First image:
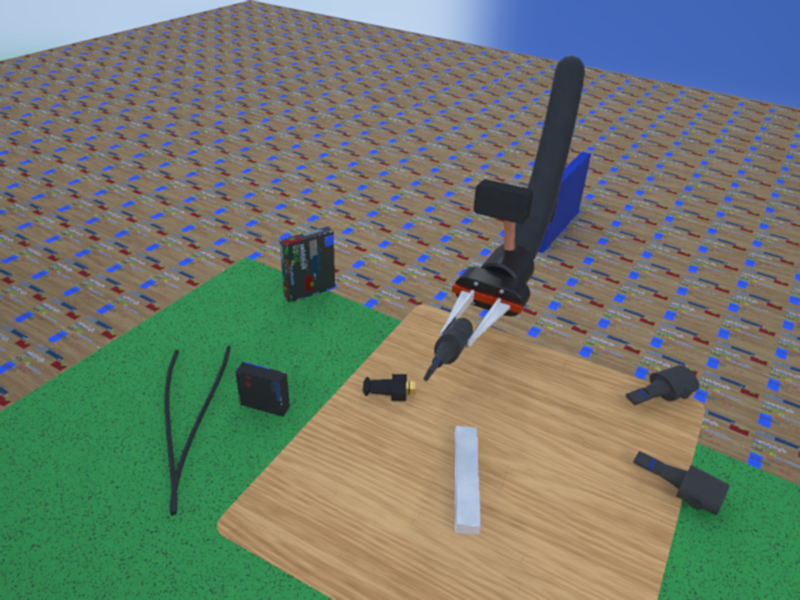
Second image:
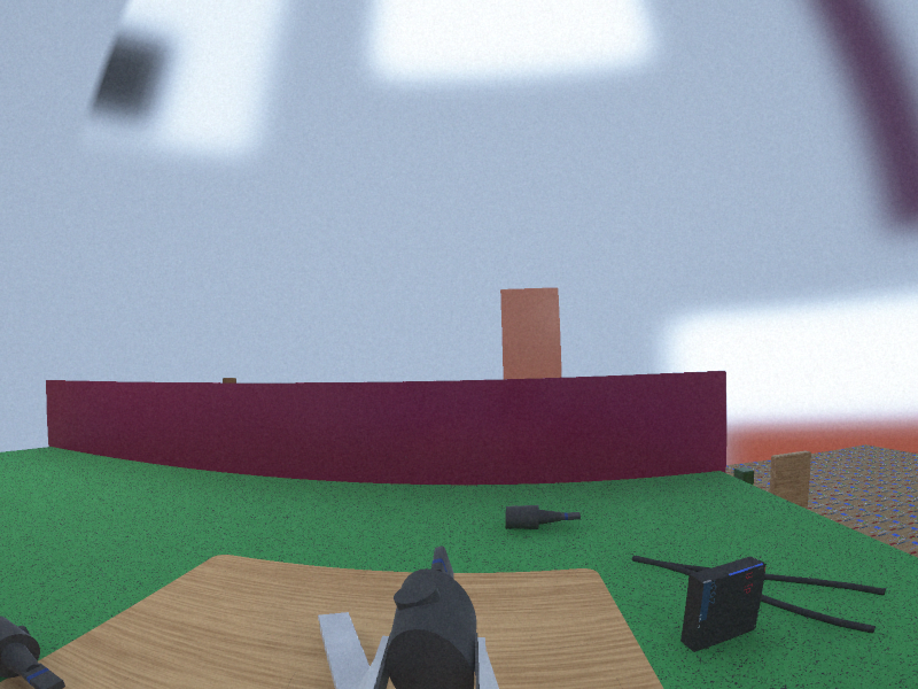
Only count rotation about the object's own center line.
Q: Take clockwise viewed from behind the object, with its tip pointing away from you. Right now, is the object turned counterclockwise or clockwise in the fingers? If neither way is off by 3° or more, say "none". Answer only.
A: Counterclockwise

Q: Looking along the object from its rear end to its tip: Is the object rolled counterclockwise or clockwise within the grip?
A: Counterclockwise

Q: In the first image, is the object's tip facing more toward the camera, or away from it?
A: Toward

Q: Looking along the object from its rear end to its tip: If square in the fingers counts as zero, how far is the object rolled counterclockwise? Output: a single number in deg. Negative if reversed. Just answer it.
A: 16

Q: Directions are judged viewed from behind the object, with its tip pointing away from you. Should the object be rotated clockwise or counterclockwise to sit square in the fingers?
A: Clockwise
